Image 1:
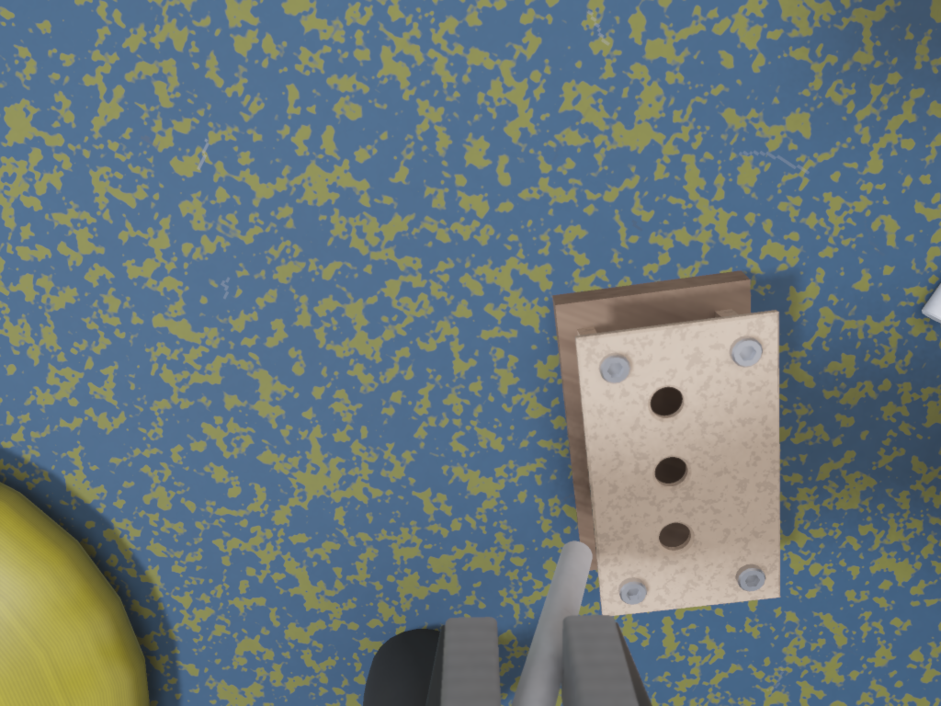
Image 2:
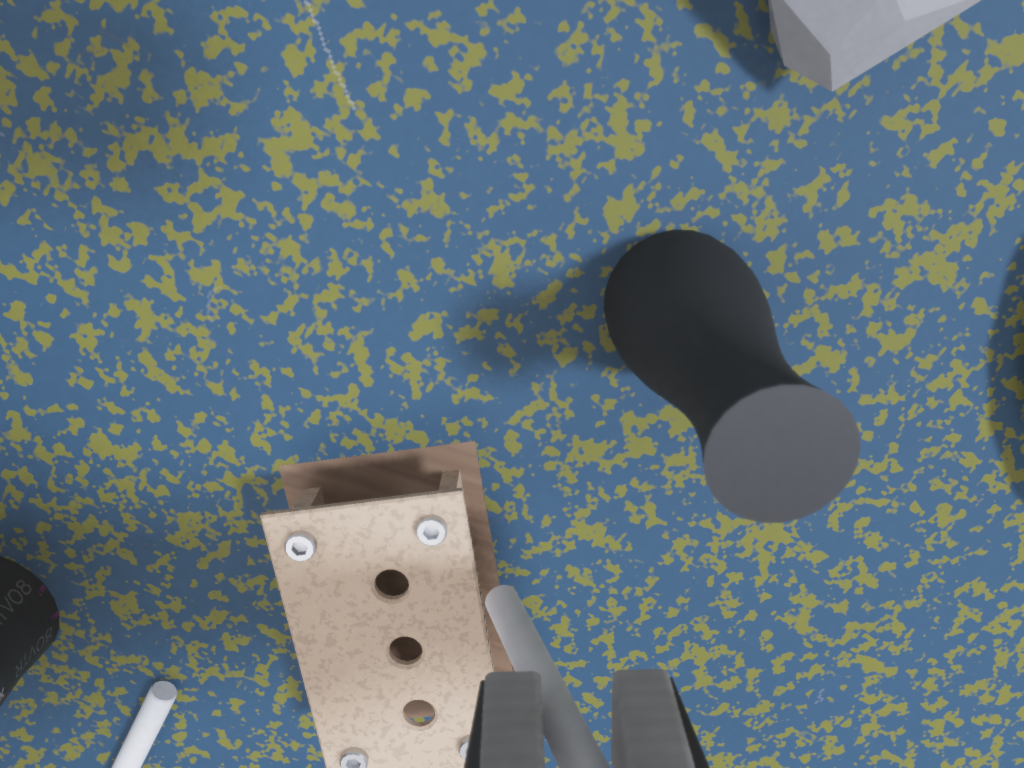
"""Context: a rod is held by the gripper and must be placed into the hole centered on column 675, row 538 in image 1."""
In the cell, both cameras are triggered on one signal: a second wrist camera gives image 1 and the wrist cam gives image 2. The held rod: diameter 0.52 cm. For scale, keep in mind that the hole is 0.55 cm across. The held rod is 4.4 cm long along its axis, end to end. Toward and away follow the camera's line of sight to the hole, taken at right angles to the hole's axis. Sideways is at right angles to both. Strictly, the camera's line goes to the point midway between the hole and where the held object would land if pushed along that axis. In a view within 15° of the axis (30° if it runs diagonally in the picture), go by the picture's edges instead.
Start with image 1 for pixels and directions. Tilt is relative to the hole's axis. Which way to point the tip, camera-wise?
Toward the camera.

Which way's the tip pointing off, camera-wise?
Away from the camera.

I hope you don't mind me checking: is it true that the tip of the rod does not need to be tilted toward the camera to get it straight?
No

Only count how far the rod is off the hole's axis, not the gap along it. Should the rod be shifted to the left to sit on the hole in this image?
No

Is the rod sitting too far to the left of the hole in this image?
Yes

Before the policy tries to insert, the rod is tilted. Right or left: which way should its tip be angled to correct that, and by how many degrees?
Left, 16 degrees
